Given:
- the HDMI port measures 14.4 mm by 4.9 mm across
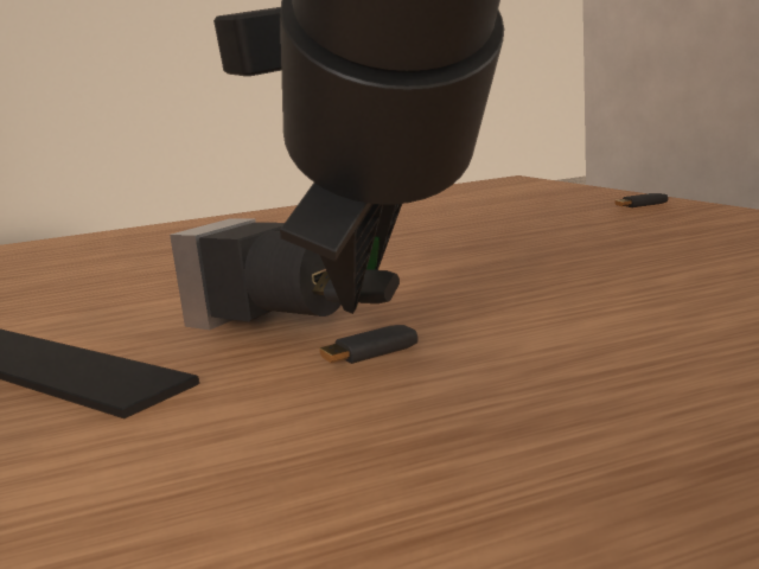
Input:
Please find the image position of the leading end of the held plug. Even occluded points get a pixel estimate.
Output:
(319, 284)
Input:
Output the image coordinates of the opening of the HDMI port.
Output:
(322, 276)
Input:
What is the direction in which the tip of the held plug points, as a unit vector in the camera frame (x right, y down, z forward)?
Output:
[-0.82, -0.04, 0.57]
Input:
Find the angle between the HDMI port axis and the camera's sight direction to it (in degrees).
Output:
53°
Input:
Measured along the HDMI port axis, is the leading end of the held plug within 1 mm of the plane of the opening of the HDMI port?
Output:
Yes
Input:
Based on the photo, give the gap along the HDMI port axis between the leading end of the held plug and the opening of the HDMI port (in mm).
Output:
0.2 mm
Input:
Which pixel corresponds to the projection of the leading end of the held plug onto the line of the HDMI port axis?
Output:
(322, 276)
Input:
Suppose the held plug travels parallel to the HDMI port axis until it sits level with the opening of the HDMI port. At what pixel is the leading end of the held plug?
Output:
(319, 284)
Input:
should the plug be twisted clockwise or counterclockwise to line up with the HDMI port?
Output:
clockwise
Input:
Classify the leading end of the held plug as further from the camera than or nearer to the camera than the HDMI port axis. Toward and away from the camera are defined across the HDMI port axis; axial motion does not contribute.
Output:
Nearer
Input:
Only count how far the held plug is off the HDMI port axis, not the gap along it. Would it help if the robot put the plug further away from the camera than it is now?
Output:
Yes
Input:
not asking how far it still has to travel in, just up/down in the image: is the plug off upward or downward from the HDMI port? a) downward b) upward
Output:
a
